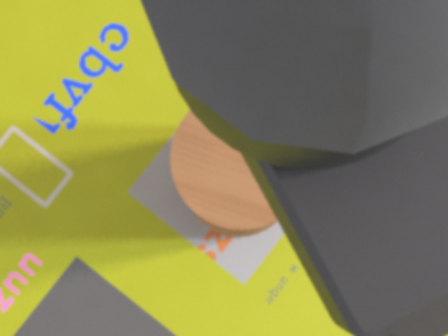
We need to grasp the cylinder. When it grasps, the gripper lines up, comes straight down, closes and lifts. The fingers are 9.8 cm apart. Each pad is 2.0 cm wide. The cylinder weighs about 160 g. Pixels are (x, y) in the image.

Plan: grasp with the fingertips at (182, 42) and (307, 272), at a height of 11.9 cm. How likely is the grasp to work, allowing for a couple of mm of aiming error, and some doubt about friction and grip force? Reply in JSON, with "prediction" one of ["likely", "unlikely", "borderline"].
{"prediction": "borderline"}
